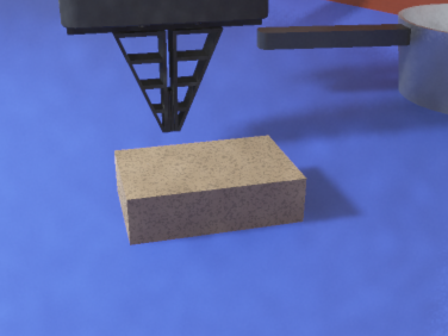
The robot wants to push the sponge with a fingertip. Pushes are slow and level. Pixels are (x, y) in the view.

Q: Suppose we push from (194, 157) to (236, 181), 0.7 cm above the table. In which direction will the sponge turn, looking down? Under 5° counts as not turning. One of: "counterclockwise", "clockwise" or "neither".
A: clockwise
